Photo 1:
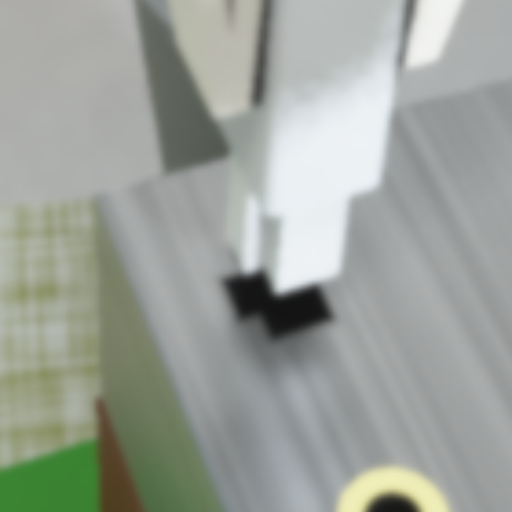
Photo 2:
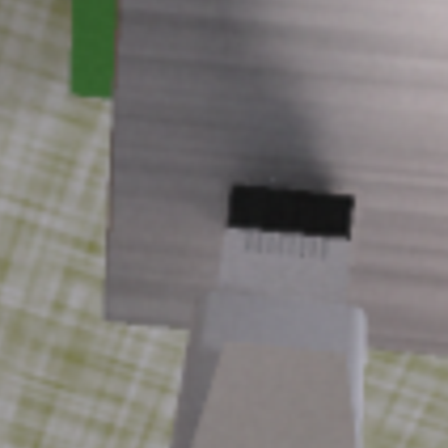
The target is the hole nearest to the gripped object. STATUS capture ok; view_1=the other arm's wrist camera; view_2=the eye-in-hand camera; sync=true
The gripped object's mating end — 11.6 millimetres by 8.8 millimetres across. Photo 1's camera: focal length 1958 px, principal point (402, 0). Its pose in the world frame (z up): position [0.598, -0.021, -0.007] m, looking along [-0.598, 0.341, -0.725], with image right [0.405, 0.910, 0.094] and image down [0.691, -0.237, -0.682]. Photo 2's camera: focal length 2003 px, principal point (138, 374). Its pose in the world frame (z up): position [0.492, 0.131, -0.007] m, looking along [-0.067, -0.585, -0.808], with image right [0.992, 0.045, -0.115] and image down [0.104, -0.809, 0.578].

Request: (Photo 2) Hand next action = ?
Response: It's lined up and straight, so push it straight in.
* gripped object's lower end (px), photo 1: (285, 240)
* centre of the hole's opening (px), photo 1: (282, 283)
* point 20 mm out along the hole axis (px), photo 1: (292, 163)
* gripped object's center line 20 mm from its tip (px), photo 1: (297, 112)
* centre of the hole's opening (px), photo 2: (289, 220)
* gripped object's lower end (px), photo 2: (284, 262)
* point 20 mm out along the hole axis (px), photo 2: (277, 336)
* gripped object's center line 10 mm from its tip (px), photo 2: (278, 321)
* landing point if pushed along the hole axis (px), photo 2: (289, 220)
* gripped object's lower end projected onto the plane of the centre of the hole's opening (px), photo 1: (282, 283)
